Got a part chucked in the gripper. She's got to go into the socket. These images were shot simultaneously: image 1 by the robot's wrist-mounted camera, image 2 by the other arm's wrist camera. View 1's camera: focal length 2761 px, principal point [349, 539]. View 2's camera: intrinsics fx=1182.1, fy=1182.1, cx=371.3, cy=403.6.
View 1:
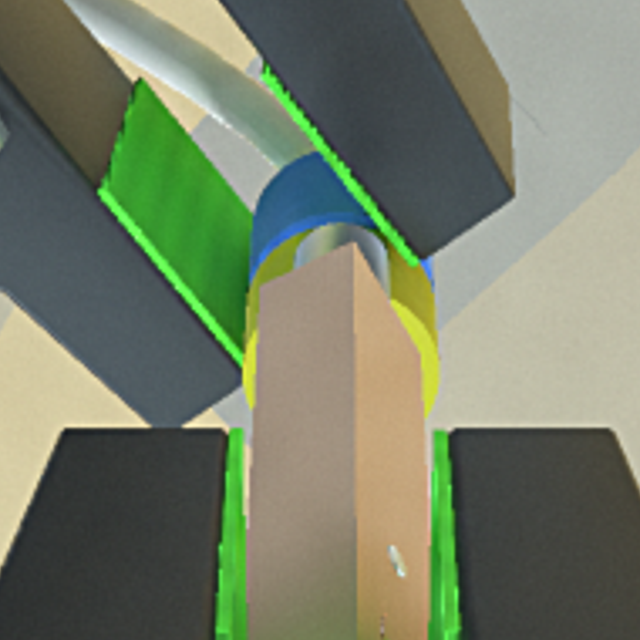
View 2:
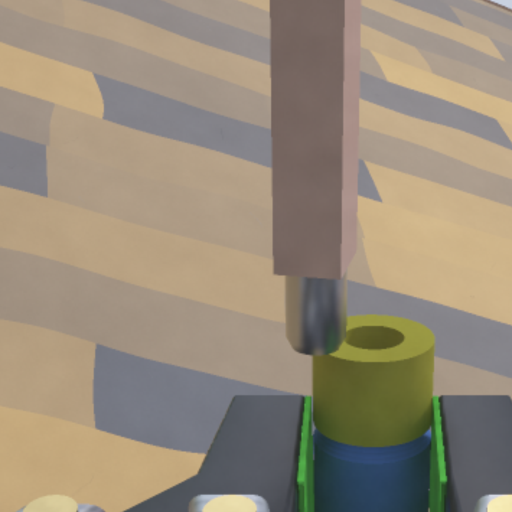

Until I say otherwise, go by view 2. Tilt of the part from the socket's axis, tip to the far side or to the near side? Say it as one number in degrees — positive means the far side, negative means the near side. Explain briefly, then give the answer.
If it were straight, the part would be seen about 67° from end-on
It's seen about 68° from end-on
Its rear end leans 68 - 67 = 1° to the far side, so its tip points to the near side
So: -1
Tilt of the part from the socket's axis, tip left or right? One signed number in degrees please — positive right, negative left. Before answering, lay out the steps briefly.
Tip at [315, 346]
30 mm back along its center line: [317, 19]
If it were straight, that would be at [312, 20]
The difference has a component of 4.7 px right
At about 11.79 px/mm, that's 4.7 / 11.79 = 0.4 mm
Its rear end leans asin(0.4 / 30) = 1° that way, so its tip points left
So: -1
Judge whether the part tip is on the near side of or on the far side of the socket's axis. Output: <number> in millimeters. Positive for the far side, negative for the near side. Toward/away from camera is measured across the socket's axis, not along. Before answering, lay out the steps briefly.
View 2: tip at [315, 346], socket at [373, 337]
View 1: tip at [341, 257], socket at [341, 375]
Let g be the gap along the axis, d the offset away from view 2's camera, and s the offset to the right in view 2
s ≈ -5.7 mm
In view 2 it looks -0.9 mm out along the axis: 0.92 g + 0.39 d + 0.01 s = -0.9
In view 1 it looks 0.0 mm across the axis (right is positive): 0.62 d - 0.79 s = 0.0
Solving: g = 2.2 mm, d = -7.3 mm
So: -7.3
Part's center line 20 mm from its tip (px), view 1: [341, 418]
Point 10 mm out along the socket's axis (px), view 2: [374, 243]
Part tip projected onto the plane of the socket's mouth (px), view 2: [316, 366]
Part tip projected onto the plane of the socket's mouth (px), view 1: [341, 243]
